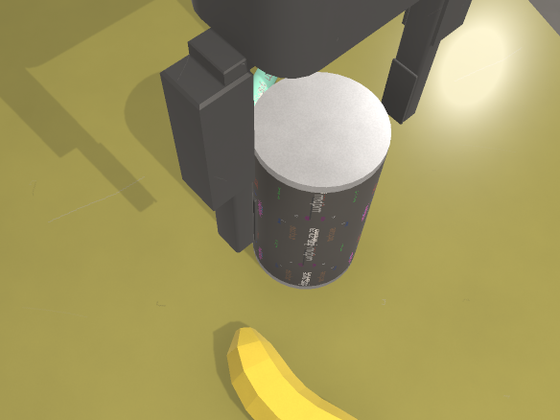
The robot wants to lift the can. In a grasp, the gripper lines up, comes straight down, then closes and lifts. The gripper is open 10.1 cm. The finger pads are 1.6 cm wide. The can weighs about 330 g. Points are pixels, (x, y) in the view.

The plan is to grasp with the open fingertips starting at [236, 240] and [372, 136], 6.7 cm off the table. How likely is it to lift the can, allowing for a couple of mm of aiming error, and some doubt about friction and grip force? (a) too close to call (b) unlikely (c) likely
c
